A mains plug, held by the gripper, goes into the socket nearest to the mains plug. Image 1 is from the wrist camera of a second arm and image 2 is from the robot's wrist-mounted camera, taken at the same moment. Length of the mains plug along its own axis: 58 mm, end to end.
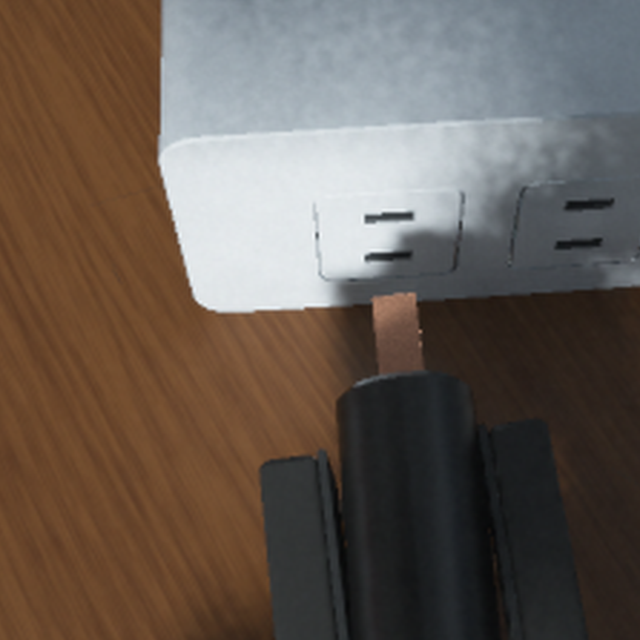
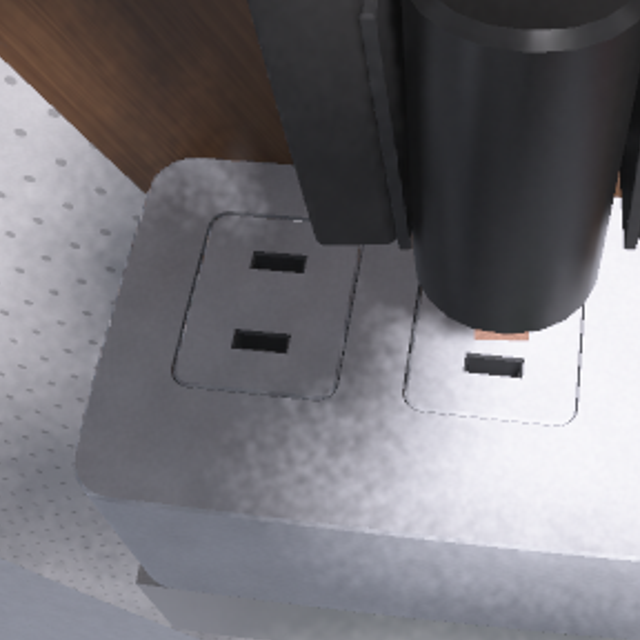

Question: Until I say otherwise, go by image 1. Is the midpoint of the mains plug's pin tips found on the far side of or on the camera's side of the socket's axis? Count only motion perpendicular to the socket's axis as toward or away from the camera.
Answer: Camera's side
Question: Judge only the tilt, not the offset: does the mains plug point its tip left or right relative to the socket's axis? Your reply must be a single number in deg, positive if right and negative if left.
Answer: -1
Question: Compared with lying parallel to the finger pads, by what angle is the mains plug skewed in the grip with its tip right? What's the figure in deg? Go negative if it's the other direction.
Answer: 3
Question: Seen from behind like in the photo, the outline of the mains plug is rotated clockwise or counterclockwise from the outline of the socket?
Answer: counterclockwise
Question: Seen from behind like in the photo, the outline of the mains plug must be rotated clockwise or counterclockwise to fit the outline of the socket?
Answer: clockwise
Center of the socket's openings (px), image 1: (388, 237)
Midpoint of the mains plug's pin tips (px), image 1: (396, 314)
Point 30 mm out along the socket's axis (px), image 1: (403, 414)
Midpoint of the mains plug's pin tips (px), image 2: (501, 290)
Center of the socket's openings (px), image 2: (498, 323)
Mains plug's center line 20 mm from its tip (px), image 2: (508, 190)
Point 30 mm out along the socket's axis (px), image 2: (512, 189)
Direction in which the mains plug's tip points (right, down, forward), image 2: [-0.05, 0.41, 0.91]
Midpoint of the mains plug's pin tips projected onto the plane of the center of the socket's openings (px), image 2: (495, 352)
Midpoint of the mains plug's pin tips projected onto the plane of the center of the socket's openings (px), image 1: (389, 223)
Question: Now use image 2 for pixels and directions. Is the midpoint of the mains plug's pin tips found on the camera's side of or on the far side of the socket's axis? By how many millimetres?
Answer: 4.5 mm to the camera's side
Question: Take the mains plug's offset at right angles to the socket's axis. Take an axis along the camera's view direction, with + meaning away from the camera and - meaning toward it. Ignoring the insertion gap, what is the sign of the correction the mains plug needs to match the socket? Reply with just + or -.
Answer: +
